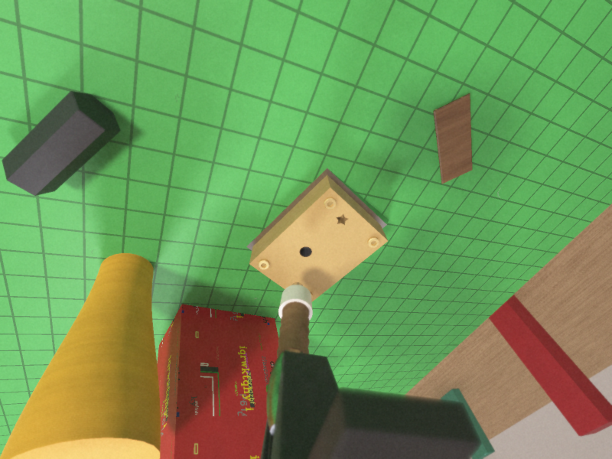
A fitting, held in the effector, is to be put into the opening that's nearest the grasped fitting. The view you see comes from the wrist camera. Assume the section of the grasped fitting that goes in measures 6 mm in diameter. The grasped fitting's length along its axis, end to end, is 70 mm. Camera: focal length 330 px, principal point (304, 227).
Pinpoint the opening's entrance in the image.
(305, 251)
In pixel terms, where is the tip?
(297, 287)
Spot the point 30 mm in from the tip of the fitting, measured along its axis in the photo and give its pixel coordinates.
(294, 332)
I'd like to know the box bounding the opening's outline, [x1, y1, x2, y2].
[299, 246, 311, 257]
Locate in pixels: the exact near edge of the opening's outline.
(305, 246)
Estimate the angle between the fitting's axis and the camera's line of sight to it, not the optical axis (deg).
36 deg
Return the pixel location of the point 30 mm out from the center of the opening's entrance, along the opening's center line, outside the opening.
(307, 289)
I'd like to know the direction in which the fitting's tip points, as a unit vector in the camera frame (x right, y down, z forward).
[0.02, -0.43, 0.90]
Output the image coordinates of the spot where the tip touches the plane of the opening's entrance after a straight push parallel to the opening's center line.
(296, 263)
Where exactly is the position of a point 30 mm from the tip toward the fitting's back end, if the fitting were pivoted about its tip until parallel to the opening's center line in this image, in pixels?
(297, 335)
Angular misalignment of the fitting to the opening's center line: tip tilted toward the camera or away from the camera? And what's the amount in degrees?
away, 4 deg
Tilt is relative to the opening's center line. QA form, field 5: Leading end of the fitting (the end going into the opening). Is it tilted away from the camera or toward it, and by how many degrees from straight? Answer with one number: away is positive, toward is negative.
4°
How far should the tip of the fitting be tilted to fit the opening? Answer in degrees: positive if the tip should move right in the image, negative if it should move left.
-3°
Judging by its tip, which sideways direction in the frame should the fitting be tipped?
Left
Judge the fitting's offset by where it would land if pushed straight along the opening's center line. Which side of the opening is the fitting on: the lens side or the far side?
the far side
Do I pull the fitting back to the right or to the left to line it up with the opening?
right
